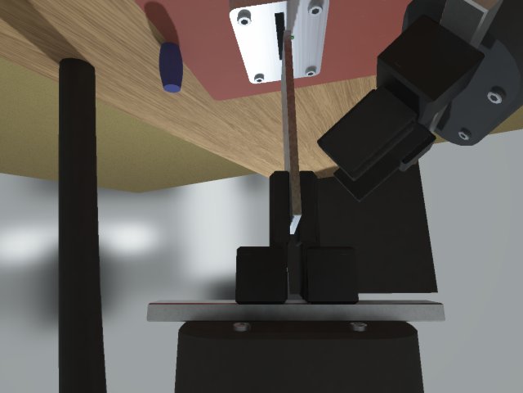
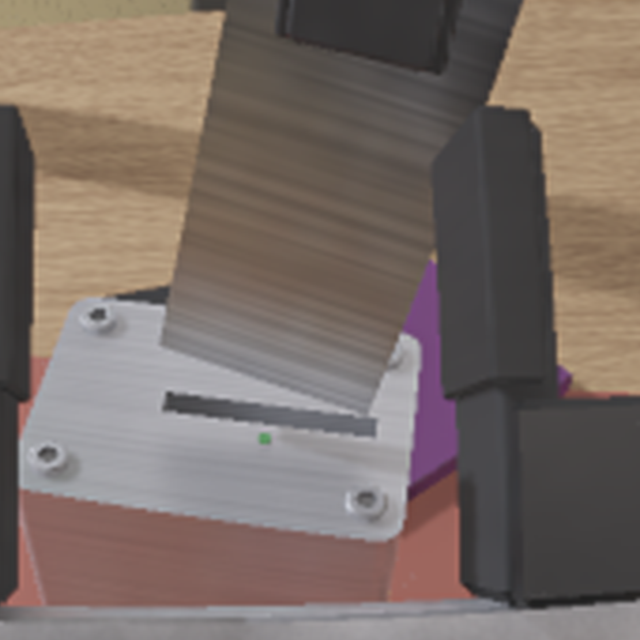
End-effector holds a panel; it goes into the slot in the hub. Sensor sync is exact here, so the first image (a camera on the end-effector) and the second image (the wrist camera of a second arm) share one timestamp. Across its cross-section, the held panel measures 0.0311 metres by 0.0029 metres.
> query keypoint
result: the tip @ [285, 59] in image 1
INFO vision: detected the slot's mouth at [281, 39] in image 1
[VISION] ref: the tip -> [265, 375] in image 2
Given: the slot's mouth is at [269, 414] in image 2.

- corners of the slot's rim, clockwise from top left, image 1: [274, 13], [284, 11], [287, 59], [279, 60]
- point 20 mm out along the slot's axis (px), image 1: [285, 80]
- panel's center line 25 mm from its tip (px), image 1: [287, 106]
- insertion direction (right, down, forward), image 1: [-0.08, -0.99, 0.12]
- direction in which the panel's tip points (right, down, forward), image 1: [-0.02, -0.95, 0.30]
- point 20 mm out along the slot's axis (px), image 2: [271, 320]
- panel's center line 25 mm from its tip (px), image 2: [303, 245]
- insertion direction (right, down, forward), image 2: [0.06, 0.75, 0.65]
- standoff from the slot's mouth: 10 mm
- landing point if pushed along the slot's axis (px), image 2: [264, 418]
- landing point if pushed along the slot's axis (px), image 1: [283, 39]
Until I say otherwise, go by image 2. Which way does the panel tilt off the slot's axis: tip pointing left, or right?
left
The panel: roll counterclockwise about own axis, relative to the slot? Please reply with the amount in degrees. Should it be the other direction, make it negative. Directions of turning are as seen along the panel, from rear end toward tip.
-6
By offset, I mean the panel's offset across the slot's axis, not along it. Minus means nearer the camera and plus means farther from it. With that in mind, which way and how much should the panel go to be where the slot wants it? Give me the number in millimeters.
+1 mm
